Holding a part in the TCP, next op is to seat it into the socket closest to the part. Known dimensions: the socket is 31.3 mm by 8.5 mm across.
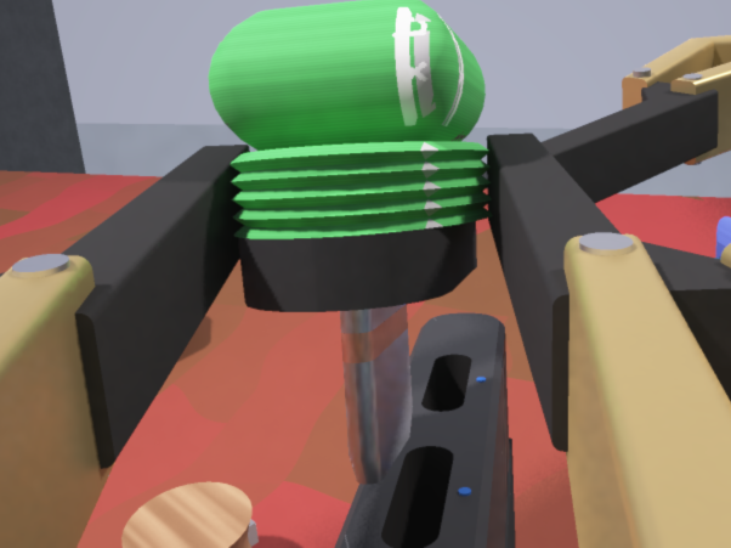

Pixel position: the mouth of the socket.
(420, 491)
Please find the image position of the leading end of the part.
(385, 456)
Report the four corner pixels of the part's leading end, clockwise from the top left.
(389, 433), (411, 434), (380, 483), (354, 483)
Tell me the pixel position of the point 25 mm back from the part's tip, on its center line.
(375, 299)
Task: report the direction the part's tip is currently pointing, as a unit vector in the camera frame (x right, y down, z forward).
[0.06, 1.00, 0.02]
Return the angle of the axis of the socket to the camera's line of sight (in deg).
61
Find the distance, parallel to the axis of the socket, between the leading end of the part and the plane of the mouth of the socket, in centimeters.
0.61 cm
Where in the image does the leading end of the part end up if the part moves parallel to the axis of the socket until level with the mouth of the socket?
(387, 492)
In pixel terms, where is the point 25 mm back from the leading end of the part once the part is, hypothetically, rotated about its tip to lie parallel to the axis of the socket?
(376, 304)
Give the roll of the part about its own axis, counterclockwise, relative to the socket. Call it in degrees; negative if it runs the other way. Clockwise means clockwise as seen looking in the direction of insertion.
-3
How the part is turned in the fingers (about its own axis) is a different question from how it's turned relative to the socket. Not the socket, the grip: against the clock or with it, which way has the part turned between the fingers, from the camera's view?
with
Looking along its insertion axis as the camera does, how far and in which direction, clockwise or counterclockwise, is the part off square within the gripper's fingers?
It's 11° clockwise off square in the fingers.
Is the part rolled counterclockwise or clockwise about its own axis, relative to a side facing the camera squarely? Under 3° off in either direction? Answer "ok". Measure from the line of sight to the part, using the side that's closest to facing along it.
Clockwise
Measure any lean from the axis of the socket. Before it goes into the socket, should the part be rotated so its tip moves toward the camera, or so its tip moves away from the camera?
It should be rotated so its tip moves away from the camera.
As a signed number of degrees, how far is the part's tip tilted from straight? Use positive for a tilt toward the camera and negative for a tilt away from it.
+8°
